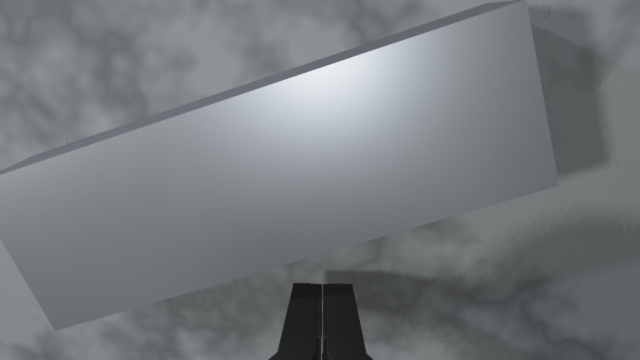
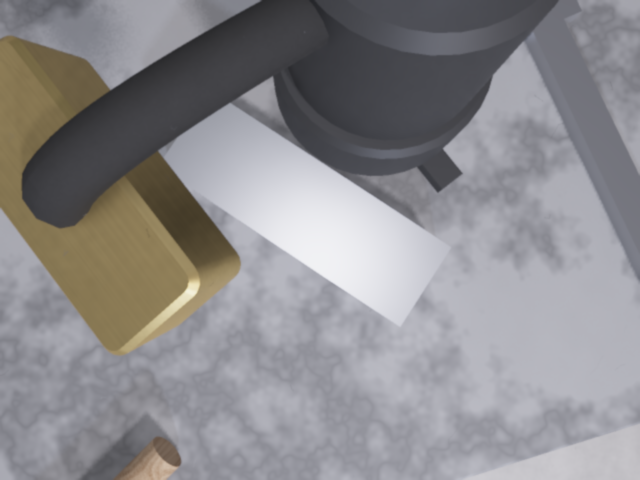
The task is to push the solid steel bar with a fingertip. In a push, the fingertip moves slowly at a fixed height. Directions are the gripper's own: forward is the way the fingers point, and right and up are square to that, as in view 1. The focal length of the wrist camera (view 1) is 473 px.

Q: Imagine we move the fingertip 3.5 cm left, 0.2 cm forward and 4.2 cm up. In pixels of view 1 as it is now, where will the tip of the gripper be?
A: [200, 168]

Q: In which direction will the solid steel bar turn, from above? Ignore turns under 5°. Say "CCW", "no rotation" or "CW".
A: CW

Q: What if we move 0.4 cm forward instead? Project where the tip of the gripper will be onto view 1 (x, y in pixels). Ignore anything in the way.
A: [322, 293]
